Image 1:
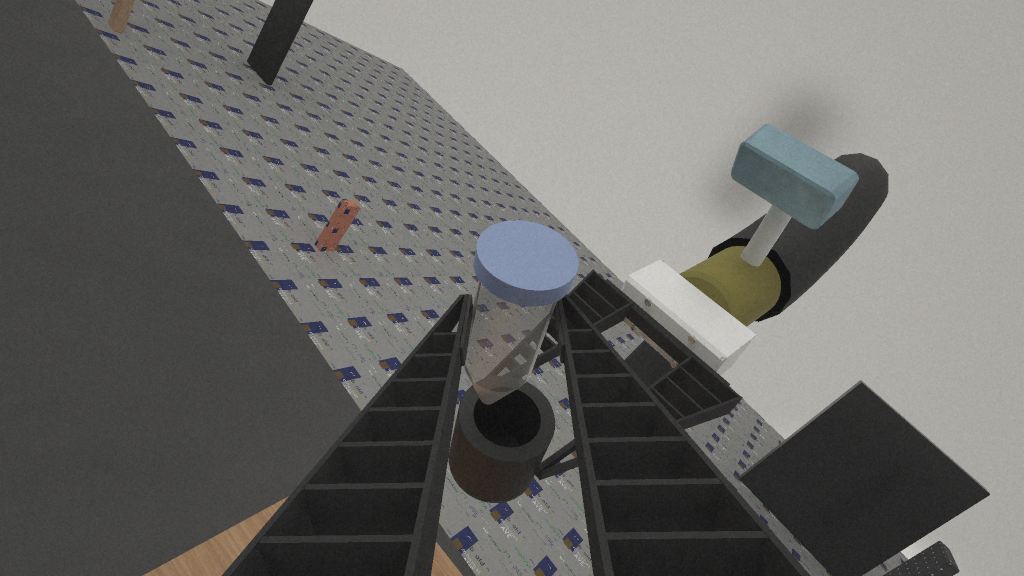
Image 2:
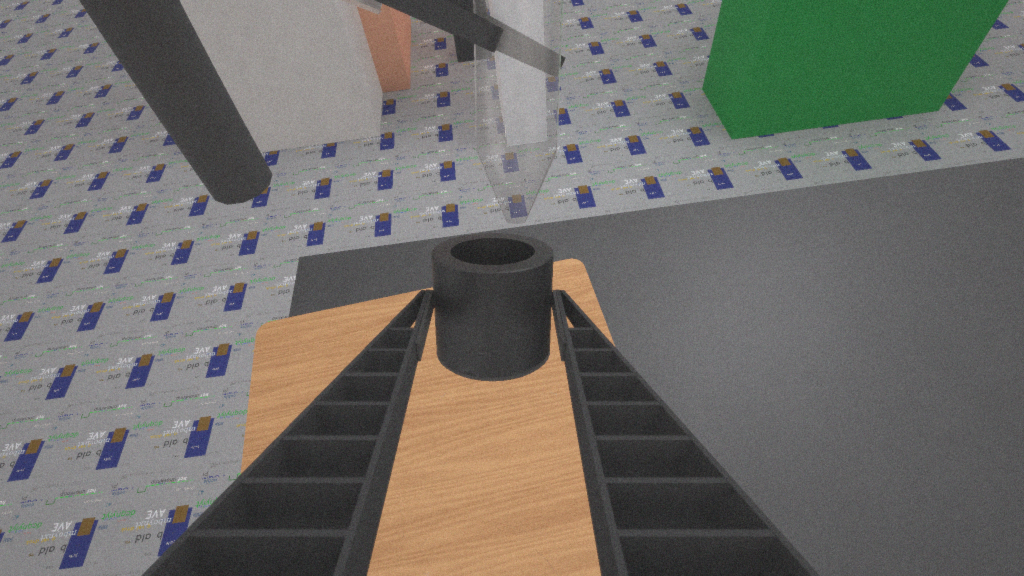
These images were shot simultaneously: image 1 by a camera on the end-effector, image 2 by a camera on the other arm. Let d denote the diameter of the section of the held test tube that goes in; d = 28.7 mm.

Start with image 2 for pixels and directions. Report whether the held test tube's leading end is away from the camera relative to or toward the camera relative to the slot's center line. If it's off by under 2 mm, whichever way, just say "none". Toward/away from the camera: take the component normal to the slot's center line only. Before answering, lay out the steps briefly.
Image 2: tip at [515, 221], slot at [492, 250]
Image 1: tip at [487, 397], slot at [507, 415]
Let g be the gap along the axis, d the offset away from image 2's camera, and s the offset to the right in image 2
s ≈ 8.6 mm
In image 2 it looks 10.8 mm out along the axis: 0.95 g + 0.32 d - 0.01 s = 10.8
In image 1 it looks 4.6 mm out along the axis: 0.55 g - 0.69 d + 0.47 s = 4.6
Solving: g = 9.2 mm, d = 6.6 mm
Answer: Away
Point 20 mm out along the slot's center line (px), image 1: [515, 390]
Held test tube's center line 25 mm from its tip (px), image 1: [497, 363]
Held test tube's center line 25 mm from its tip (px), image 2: [516, 152]
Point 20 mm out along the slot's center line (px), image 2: [492, 196]
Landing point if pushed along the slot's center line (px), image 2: [515, 245]
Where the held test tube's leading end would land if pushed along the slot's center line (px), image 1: [484, 408]
